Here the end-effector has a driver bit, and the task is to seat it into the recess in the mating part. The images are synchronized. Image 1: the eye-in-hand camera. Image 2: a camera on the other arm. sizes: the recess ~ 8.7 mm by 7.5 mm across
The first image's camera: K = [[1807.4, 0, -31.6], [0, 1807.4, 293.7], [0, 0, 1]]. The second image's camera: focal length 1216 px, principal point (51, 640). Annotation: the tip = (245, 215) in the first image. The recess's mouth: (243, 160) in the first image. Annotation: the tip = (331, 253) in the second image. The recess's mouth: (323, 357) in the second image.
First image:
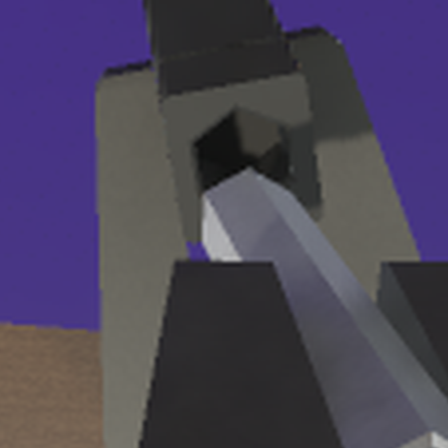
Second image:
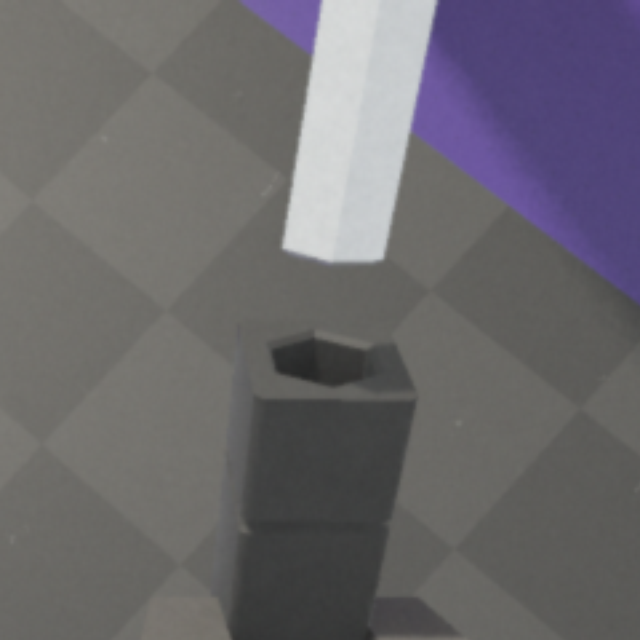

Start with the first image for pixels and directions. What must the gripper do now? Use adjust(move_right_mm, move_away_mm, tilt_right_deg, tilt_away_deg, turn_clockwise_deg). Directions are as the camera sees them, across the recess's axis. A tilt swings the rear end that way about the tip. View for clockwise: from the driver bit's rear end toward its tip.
adjust(1.0, -1.4, -4, 6, -12)
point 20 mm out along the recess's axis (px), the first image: (269, 248)
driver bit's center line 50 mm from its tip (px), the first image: (378, 433)
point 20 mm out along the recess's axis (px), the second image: (366, 77)
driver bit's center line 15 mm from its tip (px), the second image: (375, 16)
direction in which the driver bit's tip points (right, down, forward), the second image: [-0.06, 0.84, 0.54]
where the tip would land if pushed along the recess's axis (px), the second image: (315, 366)
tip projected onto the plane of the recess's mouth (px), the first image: (235, 179)

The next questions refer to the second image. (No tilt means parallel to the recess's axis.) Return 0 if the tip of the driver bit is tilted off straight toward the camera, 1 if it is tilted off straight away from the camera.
0
